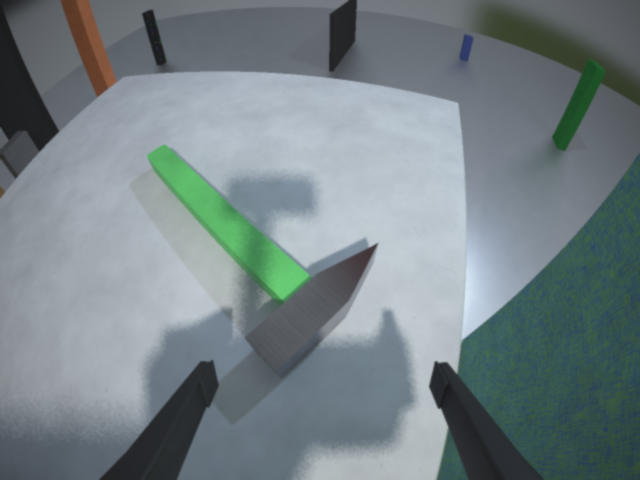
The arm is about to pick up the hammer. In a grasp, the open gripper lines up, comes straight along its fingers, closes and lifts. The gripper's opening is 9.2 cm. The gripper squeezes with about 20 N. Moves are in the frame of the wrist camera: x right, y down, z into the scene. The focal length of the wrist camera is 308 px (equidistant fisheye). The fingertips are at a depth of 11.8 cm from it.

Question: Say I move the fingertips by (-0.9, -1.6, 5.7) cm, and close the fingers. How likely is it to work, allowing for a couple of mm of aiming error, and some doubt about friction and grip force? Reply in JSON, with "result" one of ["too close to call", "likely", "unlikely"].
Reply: {"result": "too close to call"}

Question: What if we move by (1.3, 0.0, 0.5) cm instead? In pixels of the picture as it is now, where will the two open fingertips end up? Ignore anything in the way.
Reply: (247, 370) and (453, 366)

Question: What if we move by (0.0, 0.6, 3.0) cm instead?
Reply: (234, 360) and (411, 360)
